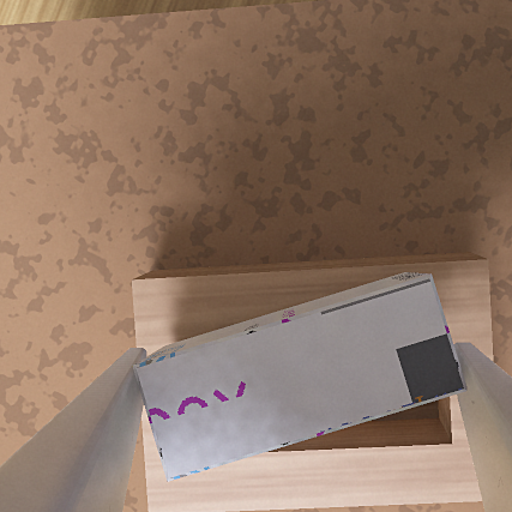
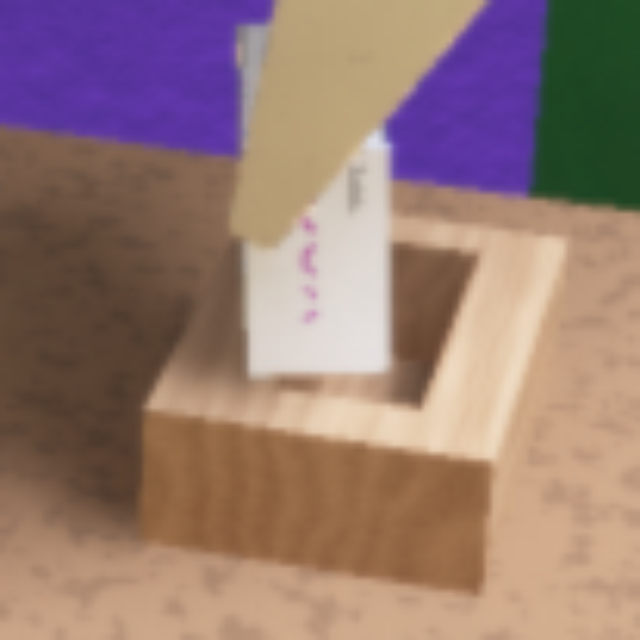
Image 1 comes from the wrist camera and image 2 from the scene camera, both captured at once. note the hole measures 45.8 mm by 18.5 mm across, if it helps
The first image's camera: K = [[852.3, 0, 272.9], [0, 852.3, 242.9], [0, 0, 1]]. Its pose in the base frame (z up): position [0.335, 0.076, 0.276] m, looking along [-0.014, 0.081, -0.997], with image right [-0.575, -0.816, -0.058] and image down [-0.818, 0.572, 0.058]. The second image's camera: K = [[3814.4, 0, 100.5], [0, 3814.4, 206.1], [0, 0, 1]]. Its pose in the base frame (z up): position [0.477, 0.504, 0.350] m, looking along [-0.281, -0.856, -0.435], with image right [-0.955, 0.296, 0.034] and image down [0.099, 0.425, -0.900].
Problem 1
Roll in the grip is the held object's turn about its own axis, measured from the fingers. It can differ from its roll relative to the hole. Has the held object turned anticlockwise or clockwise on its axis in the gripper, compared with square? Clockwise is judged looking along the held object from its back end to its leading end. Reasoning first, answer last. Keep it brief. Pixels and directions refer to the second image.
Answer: Across its leading end, its midline runs from (249, 304) to (375, 301)
Square in the fingers, that would run from (251, 297) to (373, 308)
So it's rolled about 16° anticlockwise
Answer: Anticlockwise
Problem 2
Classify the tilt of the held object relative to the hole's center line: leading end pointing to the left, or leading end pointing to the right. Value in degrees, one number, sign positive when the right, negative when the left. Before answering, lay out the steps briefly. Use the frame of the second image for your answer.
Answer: Leading end at (312, 303)
10 mm back along its center line: (311, 231)
If it were straight, that would be at (316, 233)
The difference has a component of 5.9 px to the left
At about 7.82 px/mm, that's 5.9 / 7.82 = 0.8 mm
Its back end leans asin(0.8 / 10) = 5° that way, so its leading end points to the right
Answer: 5
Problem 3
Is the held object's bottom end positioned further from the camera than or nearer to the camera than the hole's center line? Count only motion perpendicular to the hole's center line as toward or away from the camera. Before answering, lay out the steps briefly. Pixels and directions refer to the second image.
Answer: The second image: leading end at (312, 303), hole at (382, 318)
The first image: leading end at (298, 355), hole at (321, 399)
Let g be the gap along the axis, d the offset away from the second image's camera, and s the offset to the right in the second image
s ≈ -9.1 mm
In the second image it looks 1.3 mm out along the axis: 0.89 g + 0.46 d = 1.3
In the first image it looks -4.1 mm across the axis (right is positive): 0.97 d + 0.23 s = -4.1
Solving: g = 2.5 mm, d = -2.1 mm
Answer: Nearer
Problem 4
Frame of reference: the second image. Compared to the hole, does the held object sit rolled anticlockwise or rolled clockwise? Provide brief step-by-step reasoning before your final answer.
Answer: Across its leading end, its midline runs from (249, 304) to (375, 301)
Matched to the hole, that would run from (250, 298) to (374, 307)
So it's rolled about 14° anticlockwise
Answer: Anticlockwise
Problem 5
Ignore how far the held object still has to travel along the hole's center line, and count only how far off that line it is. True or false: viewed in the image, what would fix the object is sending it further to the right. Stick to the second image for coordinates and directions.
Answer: True
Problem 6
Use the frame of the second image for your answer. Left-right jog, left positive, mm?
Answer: -9.1 mm
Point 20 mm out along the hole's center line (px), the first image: (321, 430)
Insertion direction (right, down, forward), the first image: [0.06, -0.06, 1.00]
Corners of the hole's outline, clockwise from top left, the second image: (346, 234), (480, 253), (421, 410), (276, 388)
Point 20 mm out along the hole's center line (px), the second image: (392, 179)
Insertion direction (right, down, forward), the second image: [-0.03, 0.90, 0.43]
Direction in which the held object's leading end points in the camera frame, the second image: [0.04, 0.92, 0.38]
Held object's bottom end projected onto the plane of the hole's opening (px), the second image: (311, 320)
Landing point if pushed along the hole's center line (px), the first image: (299, 352)
